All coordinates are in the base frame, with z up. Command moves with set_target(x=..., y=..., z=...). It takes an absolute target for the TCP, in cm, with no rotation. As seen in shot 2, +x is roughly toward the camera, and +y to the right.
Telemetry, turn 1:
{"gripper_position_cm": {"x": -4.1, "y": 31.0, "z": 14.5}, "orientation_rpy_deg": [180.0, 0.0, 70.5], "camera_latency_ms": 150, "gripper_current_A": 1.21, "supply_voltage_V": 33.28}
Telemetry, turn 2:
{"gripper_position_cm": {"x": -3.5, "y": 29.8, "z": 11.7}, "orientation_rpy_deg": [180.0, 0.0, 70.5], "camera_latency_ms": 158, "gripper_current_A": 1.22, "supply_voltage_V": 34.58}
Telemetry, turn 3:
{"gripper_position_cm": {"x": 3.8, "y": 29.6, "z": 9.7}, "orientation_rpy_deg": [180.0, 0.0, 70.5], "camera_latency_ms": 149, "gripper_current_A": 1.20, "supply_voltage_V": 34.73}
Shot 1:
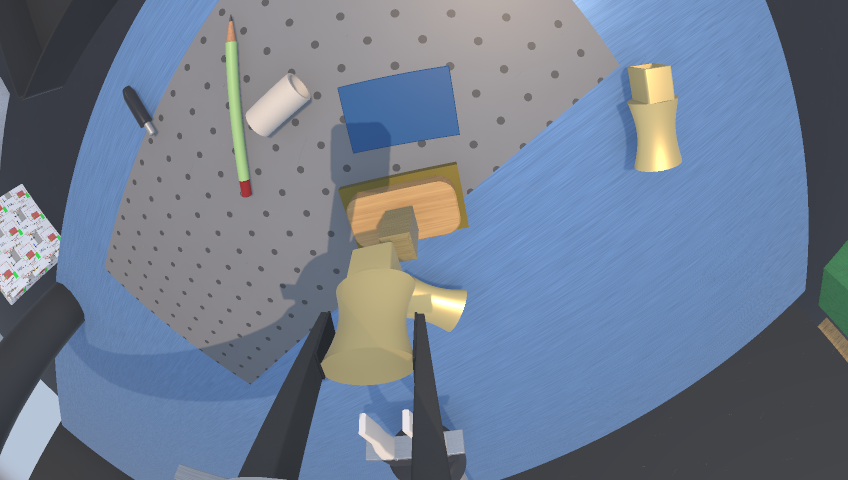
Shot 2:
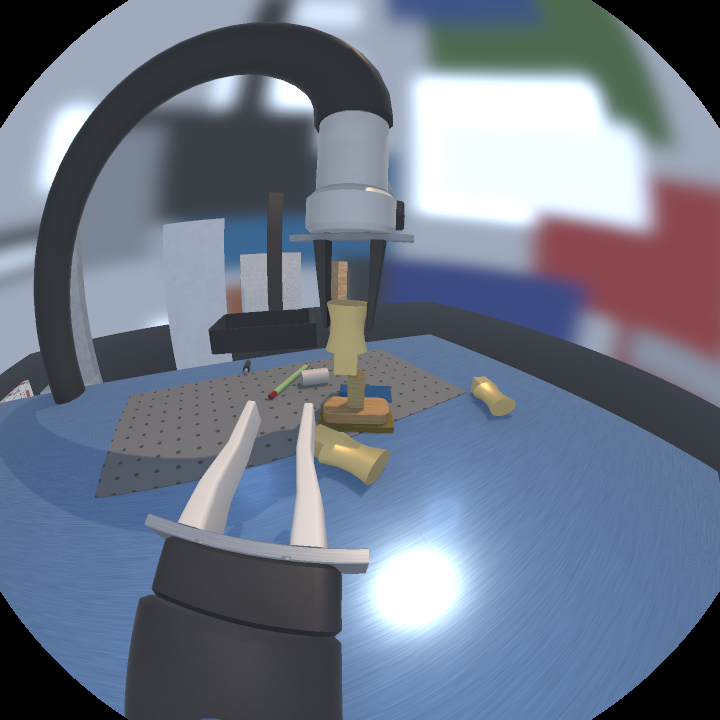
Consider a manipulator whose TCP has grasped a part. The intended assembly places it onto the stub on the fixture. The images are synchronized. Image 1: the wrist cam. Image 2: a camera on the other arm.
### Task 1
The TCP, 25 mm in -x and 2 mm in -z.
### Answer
set_target(x=1.3, y=29.6, z=9.5)

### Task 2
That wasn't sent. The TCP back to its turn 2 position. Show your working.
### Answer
Now at {"x": 3.8, "y": 29.6, "z": 9.7}
Move by {"x": -7.3, "y": 0.2, "z": 2.0}
x: 3.8 - 7.3 = -3.5
y: 29.6 + 0.2 = 29.8
z: 9.7 + 2.0 = 11.7
Answer: set_target(x=-3.5, y=29.8, z=11.7)

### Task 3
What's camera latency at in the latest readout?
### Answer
149 ms
